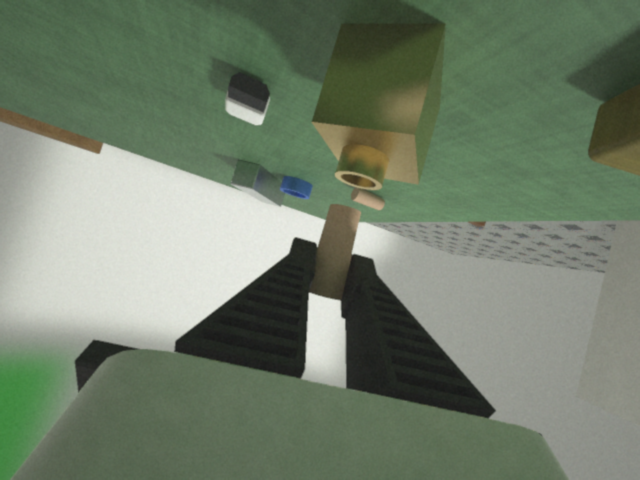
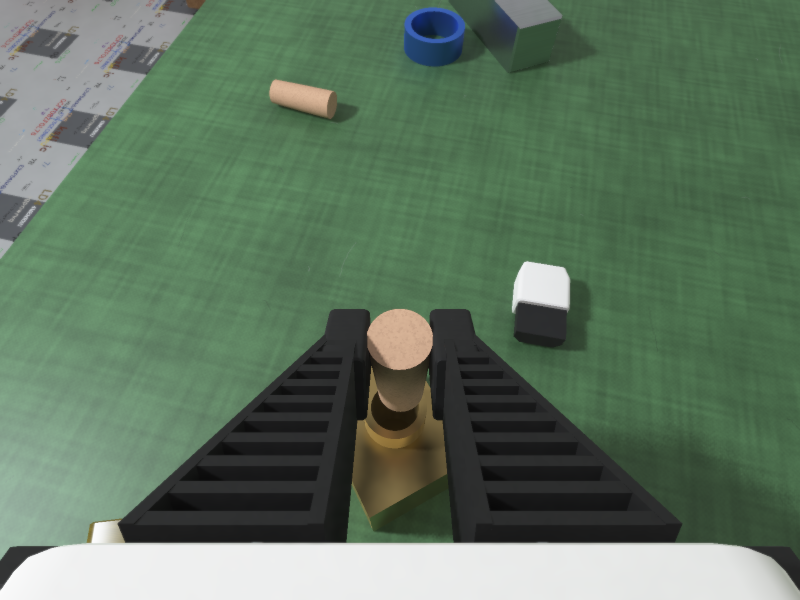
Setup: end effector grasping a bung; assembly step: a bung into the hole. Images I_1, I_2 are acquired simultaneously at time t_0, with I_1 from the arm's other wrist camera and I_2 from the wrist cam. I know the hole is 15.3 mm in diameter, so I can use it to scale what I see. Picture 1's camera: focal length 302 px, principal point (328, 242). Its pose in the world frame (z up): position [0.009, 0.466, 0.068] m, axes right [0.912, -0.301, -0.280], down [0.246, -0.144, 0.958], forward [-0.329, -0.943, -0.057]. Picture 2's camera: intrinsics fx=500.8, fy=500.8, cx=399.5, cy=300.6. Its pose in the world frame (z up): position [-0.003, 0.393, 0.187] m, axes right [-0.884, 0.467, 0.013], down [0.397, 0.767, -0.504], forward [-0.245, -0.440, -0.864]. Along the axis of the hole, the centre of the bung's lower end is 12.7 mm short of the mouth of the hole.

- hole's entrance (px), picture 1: (358, 181)
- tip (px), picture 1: (345, 209)
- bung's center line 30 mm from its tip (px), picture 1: (327, 279)
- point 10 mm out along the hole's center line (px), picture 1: (351, 203)
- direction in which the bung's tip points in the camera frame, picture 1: [0.25, -0.96, 0.08]
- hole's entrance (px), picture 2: (394, 406)
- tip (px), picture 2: (400, 389)
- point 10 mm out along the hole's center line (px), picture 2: (395, 396)
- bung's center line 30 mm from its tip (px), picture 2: (399, 349)
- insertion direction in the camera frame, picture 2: [-0.01, 0.50, 0.86]
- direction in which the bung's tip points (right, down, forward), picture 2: [0.01, 0.48, 0.88]
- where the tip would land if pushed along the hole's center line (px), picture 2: (400, 403)
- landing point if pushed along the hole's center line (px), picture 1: (353, 180)
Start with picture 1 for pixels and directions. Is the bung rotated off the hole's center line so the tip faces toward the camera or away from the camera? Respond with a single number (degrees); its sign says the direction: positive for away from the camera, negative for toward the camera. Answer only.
1
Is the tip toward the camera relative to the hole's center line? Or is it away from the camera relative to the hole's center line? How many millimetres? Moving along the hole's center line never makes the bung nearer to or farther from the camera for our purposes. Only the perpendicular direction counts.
away, 0.8 mm
